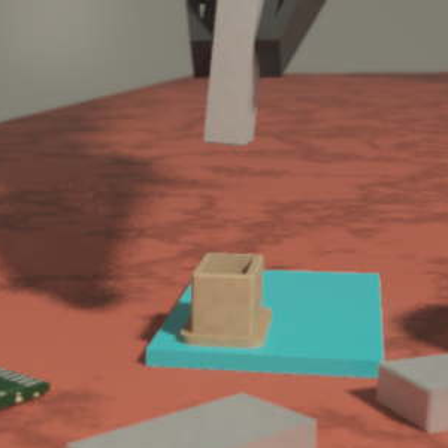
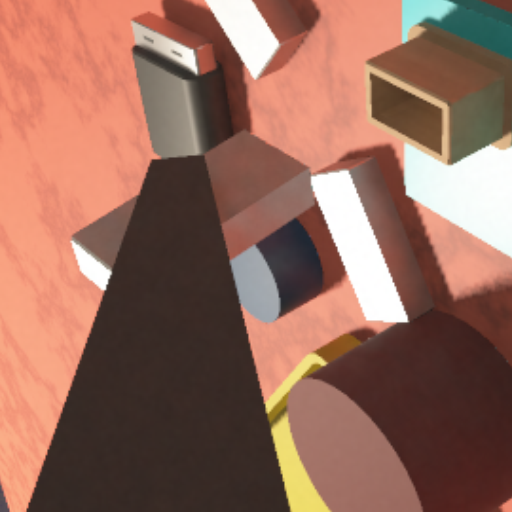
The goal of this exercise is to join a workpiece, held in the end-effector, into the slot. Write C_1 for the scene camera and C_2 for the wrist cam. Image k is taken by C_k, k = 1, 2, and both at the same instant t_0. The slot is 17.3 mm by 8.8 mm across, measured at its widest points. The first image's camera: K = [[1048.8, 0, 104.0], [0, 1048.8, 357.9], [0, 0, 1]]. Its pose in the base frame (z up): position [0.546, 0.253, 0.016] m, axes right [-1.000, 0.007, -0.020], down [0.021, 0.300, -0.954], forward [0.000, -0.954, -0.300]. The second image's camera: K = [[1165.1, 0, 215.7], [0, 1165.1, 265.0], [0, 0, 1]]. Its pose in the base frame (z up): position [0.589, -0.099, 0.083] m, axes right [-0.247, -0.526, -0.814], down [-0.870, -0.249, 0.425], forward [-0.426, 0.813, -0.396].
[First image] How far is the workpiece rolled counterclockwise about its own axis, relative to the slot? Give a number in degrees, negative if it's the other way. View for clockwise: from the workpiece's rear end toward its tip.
-1
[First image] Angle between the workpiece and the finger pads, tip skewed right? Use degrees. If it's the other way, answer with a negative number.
-5
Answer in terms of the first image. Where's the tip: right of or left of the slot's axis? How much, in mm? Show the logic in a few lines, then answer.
Tip at (228, 142), slot at (228, 263)
Gap along the axis ≈ 24.1 mm
Pushed straight in, it lands at (227, 266)
Its miss has a component of 1.5 px left
Scale that way ≈ 5.05 px/mm
Offset = 1.5 / 5.05 = 0.3 mm
Final answer: 0.3 mm left
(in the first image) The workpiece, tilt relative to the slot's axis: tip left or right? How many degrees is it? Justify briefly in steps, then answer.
Tip at (228, 142)
20 mm back along its center line: (240, 33)
If it were straight, that would be at (230, 33)
The difference has a component of 9.7 px right
At about 5.42 px/mm, that's 9.7 / 5.42 = 1.8 mm
Its rear end leans asin(1.8 / 20) = 5° that way, so its tip points left
Final answer: 5° left
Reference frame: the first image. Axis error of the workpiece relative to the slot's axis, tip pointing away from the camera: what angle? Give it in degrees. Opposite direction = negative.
-2
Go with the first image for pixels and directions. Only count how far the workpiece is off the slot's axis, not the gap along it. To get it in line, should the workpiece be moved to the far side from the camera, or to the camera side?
To the far side from the camera, 2.3 mm.
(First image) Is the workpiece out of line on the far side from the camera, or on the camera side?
On the camera side, 2.3 mm.
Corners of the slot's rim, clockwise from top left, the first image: (212, 254), (254, 255), (246, 274), (200, 272)
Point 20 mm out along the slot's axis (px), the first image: (230, 163)
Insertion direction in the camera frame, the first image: [0.02, 0.95, 0.30]
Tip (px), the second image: (280, 165)
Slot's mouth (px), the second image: (405, 113)
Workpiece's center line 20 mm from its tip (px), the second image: (181, 228)
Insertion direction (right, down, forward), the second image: [0.81, -0.43, 0.40]
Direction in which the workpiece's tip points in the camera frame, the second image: [0.77, -0.51, 0.38]
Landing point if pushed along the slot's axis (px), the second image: (395, 108)
